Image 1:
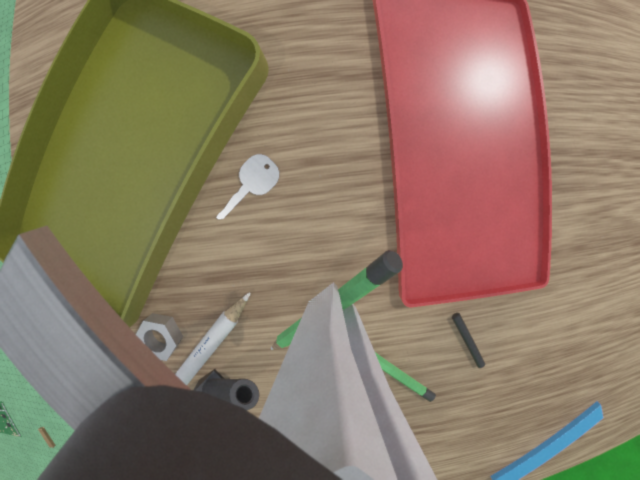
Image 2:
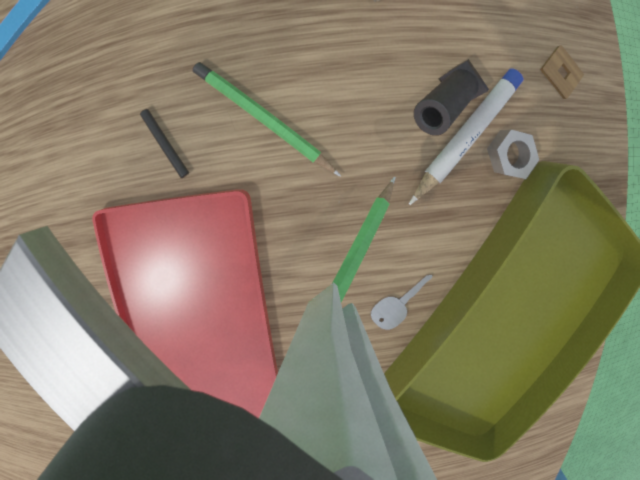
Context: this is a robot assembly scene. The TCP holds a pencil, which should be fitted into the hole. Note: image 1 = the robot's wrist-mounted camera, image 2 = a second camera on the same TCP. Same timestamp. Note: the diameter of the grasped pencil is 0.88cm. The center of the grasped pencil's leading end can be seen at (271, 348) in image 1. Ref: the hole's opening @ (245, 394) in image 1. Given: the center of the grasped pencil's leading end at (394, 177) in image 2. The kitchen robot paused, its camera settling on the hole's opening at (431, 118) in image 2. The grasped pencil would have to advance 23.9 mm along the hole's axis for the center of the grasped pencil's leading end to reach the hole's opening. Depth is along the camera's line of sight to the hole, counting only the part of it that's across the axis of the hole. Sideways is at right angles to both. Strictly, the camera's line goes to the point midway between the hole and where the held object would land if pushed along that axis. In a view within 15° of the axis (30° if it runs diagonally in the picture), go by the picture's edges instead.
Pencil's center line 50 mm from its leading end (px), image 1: (303, 326)
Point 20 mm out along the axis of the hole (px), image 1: (258, 395)
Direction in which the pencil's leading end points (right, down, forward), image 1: [-0.45, 0.48, 0.75]
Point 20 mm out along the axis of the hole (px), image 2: (416, 133)
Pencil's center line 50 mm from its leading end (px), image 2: (359, 247)
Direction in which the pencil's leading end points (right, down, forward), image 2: [0.45, -0.77, 0.46]
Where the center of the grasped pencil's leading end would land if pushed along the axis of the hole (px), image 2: (412, 157)
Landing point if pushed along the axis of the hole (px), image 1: (254, 351)
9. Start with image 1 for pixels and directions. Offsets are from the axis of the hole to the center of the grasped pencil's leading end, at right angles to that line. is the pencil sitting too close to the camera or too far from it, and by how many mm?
too far from the camera, 9.6 mm
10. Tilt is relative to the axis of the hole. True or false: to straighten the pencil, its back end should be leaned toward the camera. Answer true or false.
false
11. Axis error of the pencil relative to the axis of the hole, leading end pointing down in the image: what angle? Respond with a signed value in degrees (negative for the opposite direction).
9
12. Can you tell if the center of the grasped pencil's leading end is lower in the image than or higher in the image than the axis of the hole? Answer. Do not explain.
Higher
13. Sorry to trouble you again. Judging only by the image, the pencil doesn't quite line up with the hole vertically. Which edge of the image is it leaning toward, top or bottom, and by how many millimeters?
Top, 29.2 mm
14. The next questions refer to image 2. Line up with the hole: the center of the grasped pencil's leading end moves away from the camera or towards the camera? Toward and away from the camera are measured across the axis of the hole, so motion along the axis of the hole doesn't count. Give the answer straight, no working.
Towards
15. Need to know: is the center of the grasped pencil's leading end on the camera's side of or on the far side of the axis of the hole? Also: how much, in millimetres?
Far side, 30.0 mm
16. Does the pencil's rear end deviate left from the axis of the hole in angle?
No
